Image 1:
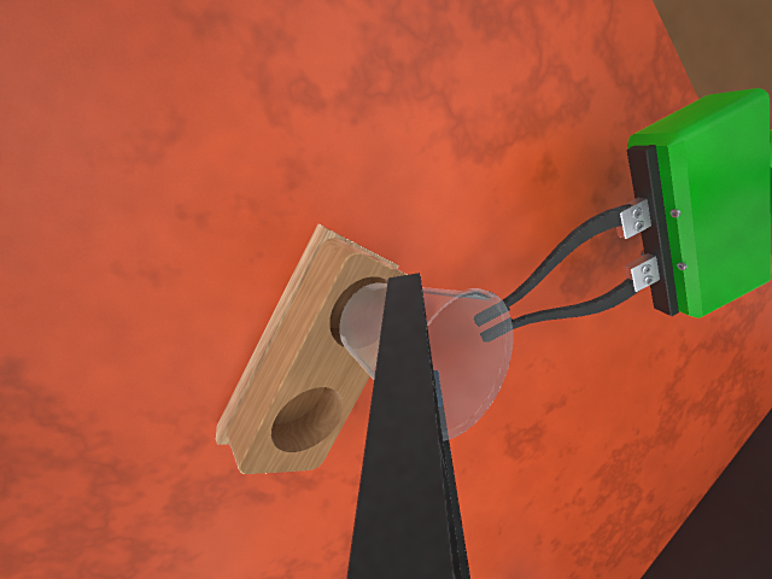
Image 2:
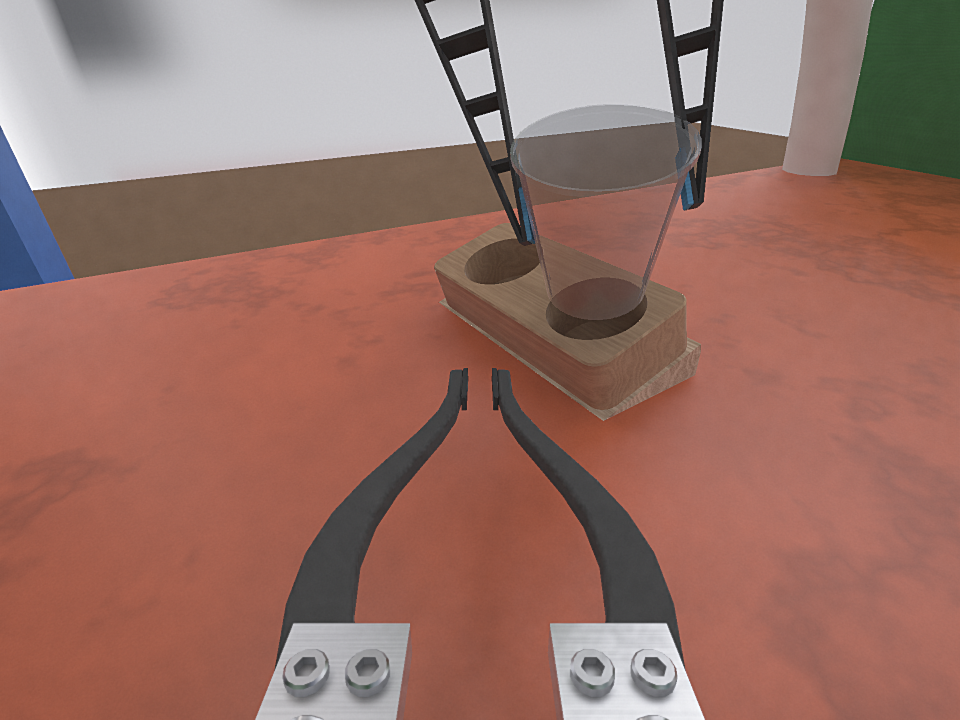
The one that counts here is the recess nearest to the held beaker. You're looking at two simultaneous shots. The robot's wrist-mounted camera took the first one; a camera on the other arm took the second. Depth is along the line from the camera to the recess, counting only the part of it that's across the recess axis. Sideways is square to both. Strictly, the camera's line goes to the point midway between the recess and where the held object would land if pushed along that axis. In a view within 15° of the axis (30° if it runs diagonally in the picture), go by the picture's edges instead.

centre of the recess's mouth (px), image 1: [365, 313]
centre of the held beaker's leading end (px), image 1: [373, 321]
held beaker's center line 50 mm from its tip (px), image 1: [446, 357]
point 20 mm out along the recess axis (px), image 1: [387, 332]
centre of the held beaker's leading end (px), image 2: [595, 286]
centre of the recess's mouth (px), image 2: [595, 306]
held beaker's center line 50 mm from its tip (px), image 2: [601, 170]
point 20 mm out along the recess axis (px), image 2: [589, 266]
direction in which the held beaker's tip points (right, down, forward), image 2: [0.12, 0.67, 0.73]
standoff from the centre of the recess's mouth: 9.3 mm
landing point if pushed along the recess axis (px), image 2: [597, 305]
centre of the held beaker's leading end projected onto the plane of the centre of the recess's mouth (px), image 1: [363, 313]

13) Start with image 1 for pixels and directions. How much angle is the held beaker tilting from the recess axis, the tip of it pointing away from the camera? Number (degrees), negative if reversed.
5.6

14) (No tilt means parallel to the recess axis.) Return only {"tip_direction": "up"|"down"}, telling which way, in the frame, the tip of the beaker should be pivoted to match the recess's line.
{"tip_direction": "up"}

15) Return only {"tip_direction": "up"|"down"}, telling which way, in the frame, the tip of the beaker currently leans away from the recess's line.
{"tip_direction": "down"}

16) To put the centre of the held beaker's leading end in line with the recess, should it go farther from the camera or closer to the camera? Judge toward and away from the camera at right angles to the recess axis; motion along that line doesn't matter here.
farther

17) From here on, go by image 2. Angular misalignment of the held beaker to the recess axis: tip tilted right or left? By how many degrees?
left, 8.4 degrees

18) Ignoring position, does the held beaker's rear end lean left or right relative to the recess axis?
right
